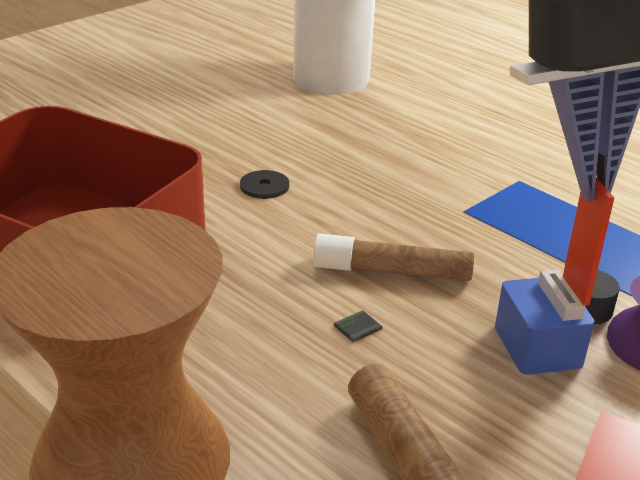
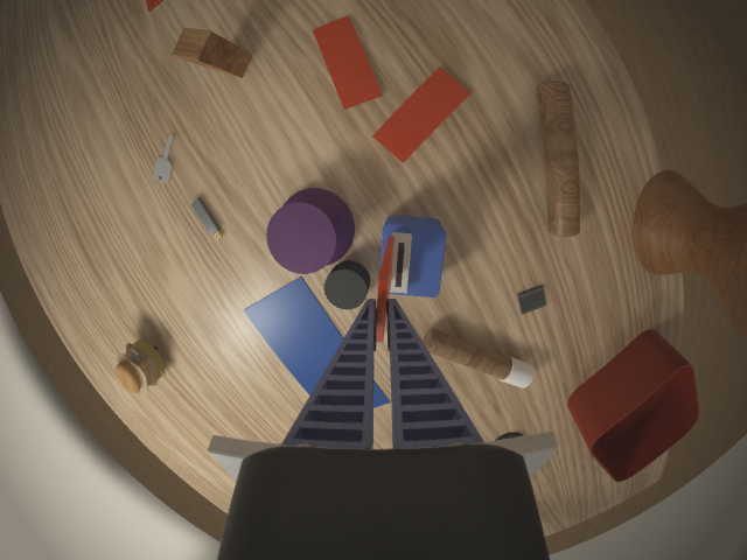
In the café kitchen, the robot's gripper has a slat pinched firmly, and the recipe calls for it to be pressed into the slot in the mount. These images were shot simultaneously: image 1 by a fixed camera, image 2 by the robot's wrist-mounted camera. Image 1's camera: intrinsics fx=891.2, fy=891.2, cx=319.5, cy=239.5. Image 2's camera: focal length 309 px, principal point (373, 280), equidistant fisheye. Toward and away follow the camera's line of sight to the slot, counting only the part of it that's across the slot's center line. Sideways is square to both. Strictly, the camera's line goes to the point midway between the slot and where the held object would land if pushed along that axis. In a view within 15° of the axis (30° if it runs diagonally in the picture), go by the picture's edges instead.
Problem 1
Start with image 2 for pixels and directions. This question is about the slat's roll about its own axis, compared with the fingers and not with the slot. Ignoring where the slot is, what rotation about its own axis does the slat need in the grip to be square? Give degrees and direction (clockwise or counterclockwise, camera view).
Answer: 4° counterclockwise

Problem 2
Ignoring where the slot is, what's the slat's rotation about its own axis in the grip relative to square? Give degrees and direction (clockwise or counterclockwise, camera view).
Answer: 4° clockwise

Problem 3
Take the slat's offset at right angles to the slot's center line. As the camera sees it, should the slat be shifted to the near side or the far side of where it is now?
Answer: the far side

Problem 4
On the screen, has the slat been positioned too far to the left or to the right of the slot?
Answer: It has been positioned too far to the left.

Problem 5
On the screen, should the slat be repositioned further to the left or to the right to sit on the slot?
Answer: It should be repositioned further to the right.
